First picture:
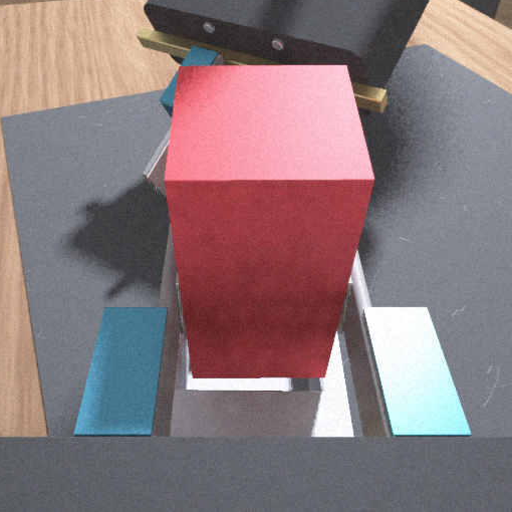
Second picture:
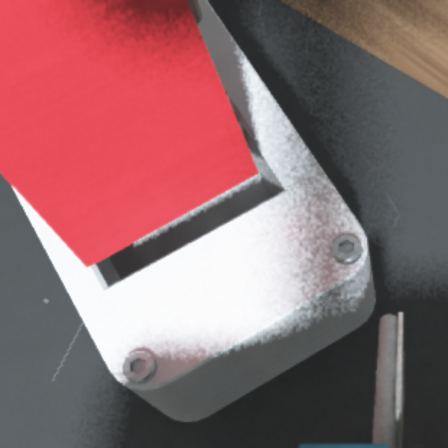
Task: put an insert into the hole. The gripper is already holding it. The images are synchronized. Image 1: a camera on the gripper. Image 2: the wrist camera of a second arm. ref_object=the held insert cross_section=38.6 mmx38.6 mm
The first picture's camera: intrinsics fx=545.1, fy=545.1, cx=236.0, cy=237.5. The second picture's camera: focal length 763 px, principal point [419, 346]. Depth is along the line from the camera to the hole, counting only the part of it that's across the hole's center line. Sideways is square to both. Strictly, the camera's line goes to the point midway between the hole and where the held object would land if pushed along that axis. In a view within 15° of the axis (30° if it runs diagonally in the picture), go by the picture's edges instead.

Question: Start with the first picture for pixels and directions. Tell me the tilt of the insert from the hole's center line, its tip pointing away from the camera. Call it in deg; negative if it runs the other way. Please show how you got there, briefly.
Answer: Tip at [257, 321]
50 mm back along its center line: [261, 211]
If it were straight, that would be at [261, 193]
The difference has a component of 16.4 px towards the camera
At about 2.41 px/mm, that's 16.4 / 2.41 = 6.8 mm
Its back end leans asin(6.8 / 50) = 8° that way, so its tip points away from the camera
So: +8
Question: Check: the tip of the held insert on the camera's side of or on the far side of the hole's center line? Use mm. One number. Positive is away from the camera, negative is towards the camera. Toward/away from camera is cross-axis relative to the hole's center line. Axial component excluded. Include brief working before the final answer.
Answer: The first picture: tip at [257, 321], hole at [249, 331]
The second picture: tip at [136, 157], hole at [152, 161]
Let g be the gap along the axis, d the offset away from the first picture's camera, and s the offset to the right in the first picture
s ≈ 2.4 mm
In the first picture it looks 3.2 mm out along the axis: 0.63 g + 0.77 d - 0.01 s = 3.2
In the second picture it looks 2.2 mm out along the axis: 0.59 g - 0.8 d + 0.03 s = 2.2
Solving: g = 4.4 mm, d = 0.6 mm
So: +0.6
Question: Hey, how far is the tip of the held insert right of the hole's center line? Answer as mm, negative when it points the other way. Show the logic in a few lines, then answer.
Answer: Tip at [257, 321], hole at [249, 331]
Gap along the axis ≈ 4.4 mm
Pushed straight in, it lands at [256, 330]
Its miss has a component of 7.6 px right
Scale that way ≈ 3.13 px/mm
Offset = 7.6 / 3.13 = 2.4 mm
So: +2.4
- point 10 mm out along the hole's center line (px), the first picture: [249, 311]
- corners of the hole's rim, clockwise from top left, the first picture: [189, 284], [308, 285], [321, 389], [177, 387]
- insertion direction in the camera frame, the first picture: [0.00, 0.76, 0.66]
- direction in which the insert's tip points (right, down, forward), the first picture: [0.01, 0.66, 0.75]
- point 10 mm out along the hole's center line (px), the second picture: [136, 134]
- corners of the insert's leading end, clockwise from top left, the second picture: [19, 141], [179, 60], [259, 173], [86, 268]
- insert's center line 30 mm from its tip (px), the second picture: [66, 46]
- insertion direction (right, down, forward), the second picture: [0.00, 0.31, 0.95]
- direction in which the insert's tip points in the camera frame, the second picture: [0.07, 0.42, 0.91]
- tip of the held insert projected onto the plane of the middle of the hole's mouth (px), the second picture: [143, 168]
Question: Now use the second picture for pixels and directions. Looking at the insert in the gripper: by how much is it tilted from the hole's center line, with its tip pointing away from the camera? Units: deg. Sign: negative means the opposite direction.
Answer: -8
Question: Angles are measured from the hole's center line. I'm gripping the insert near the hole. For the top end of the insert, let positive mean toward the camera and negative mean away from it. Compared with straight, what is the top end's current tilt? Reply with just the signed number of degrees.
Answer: -8
